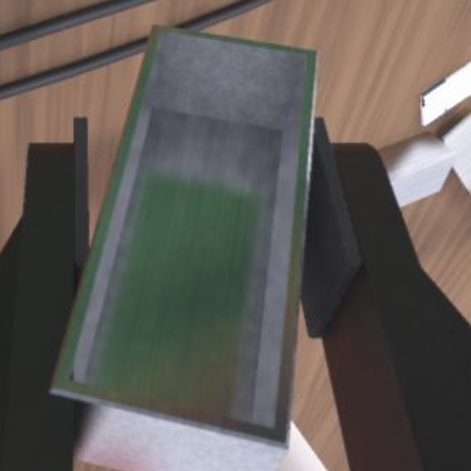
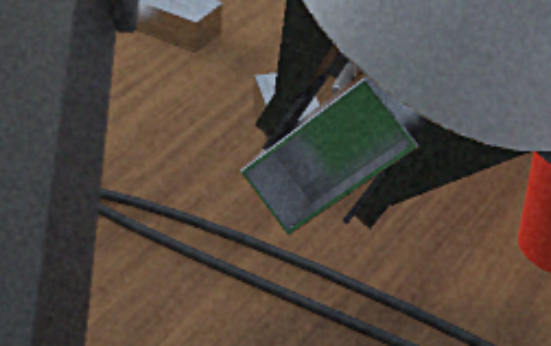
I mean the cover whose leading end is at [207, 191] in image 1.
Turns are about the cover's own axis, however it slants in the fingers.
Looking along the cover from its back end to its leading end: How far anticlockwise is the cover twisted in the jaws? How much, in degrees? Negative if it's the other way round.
14
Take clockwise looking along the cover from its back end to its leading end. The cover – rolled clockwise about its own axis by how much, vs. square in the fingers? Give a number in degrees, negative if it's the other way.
-14
